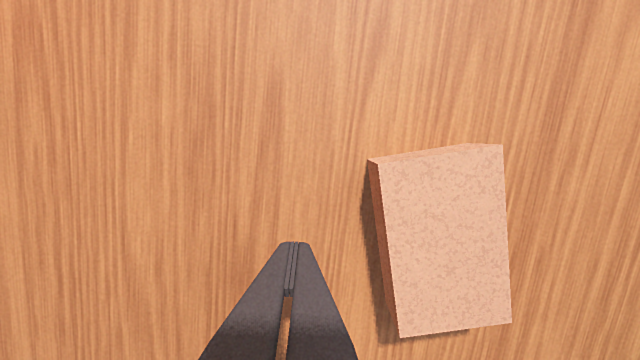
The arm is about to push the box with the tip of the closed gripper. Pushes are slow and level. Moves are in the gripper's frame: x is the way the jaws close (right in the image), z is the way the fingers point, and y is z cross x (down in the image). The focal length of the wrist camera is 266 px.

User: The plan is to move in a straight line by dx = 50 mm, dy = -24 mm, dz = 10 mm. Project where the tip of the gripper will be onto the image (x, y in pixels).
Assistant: (425, 182)

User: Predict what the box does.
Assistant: It slides, and turns clockwise by about 35° (seen from above).

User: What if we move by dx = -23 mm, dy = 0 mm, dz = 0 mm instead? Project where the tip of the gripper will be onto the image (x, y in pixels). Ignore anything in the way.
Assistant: (237, 244)
